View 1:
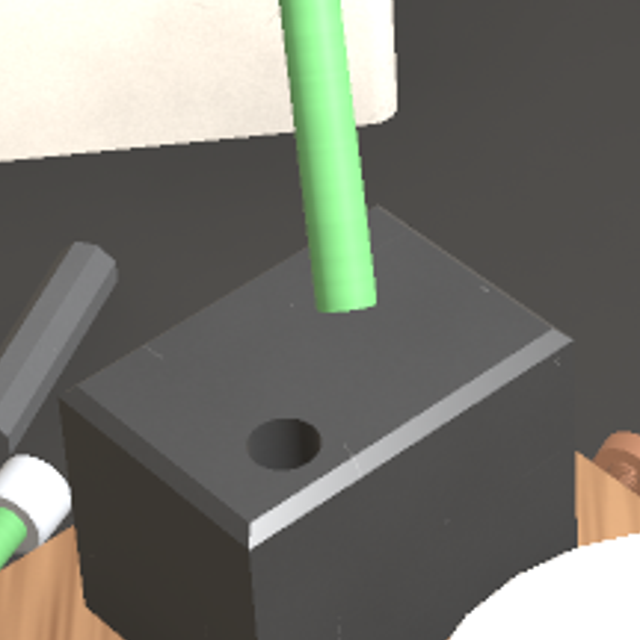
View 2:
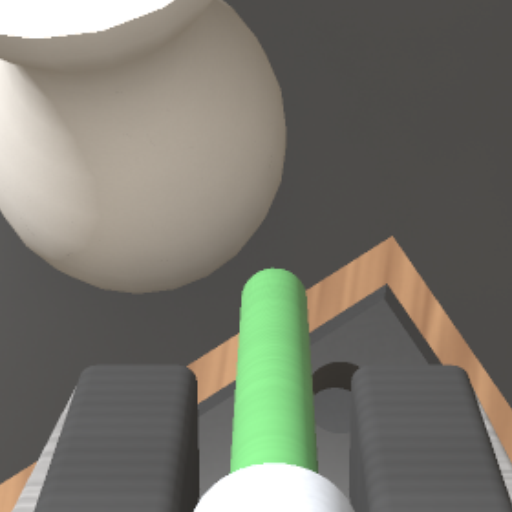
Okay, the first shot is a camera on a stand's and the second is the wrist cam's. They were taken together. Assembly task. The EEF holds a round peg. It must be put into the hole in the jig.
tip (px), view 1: (346, 306)
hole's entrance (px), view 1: (283, 444)
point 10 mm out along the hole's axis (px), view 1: (279, 386)
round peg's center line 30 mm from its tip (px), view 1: (317, 65)
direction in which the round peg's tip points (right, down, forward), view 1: [0.12, 0.99, 0.05]
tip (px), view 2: (274, 299)
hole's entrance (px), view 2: (340, 397)
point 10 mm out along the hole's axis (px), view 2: (343, 382)
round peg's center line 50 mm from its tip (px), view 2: (274, 488)
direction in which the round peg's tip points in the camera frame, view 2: [0.00, -0.40, 0.92]
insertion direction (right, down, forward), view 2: [0.00, 0.16, 0.99]
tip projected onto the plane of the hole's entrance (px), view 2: (275, 352)
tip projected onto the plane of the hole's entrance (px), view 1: (357, 467)
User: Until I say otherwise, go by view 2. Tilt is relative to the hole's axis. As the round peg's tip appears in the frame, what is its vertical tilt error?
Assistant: Tip tilted up
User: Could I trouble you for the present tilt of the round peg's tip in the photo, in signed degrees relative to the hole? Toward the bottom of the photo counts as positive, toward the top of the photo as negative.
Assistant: -33°
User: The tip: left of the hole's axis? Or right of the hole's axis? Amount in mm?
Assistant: left, 9 mm
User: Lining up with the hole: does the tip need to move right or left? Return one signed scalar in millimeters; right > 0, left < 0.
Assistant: +9
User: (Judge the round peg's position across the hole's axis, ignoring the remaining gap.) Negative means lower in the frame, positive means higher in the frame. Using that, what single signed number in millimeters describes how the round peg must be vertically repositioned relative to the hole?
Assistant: -6 mm
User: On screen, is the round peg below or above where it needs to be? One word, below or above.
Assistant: above
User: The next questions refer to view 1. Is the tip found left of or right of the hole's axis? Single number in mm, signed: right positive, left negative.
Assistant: +9
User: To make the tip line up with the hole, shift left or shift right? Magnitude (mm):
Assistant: left, 9 mm
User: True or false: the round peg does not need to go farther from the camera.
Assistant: False
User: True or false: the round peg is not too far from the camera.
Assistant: True
